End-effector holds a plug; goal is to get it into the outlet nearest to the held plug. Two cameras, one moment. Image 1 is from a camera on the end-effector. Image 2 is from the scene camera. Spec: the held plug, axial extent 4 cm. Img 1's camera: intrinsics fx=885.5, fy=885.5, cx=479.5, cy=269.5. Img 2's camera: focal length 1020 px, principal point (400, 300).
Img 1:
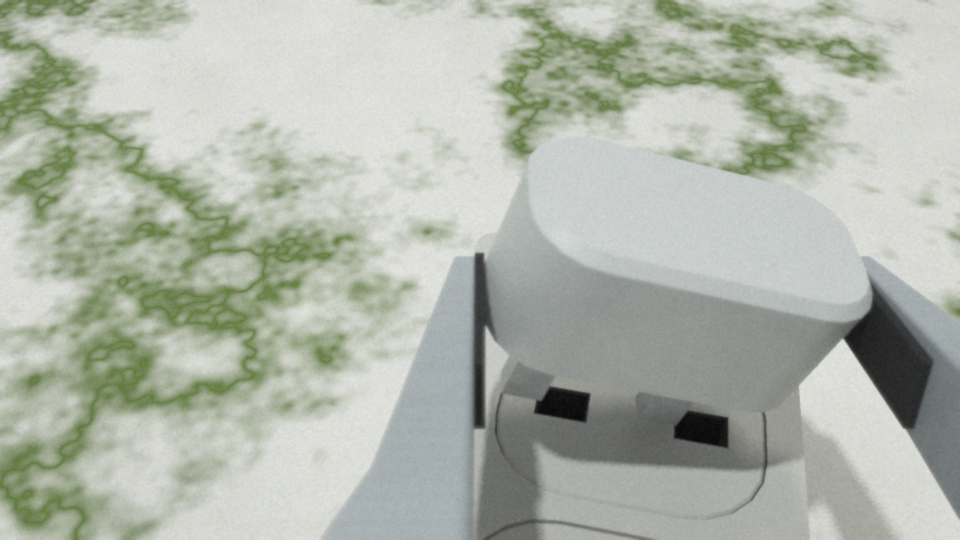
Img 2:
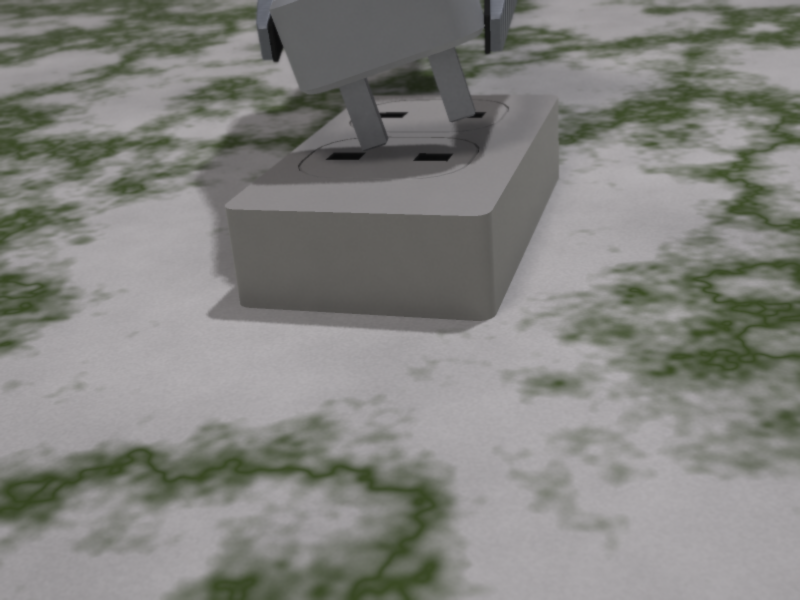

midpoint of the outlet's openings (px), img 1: (631, 415)
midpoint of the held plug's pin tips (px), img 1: (587, 400)
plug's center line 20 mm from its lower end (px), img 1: (641, 318)
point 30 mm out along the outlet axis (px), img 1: (662, 278)
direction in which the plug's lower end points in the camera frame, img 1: [-0.29, 0.67, 0.69]
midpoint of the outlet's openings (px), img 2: (389, 156)
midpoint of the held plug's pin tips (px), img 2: (419, 132)
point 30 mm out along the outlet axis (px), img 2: (378, 29)
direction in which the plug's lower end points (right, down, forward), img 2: [0.33, 0.88, 0.33]
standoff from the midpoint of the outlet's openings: 5.3 mm
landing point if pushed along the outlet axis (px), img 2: (420, 153)
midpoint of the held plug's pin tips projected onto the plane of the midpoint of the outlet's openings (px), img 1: (584, 421)
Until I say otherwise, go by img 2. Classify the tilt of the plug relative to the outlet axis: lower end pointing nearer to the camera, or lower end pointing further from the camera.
nearer
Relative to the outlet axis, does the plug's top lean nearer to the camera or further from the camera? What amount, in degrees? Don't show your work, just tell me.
4.1° further
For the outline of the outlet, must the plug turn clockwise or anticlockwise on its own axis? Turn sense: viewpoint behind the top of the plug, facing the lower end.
clockwise
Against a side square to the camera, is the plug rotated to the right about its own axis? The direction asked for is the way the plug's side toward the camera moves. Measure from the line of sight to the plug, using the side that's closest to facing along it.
no
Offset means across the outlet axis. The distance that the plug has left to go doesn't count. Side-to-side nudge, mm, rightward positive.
-7.7 mm
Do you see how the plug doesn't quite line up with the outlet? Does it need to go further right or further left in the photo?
It needs to go further left.
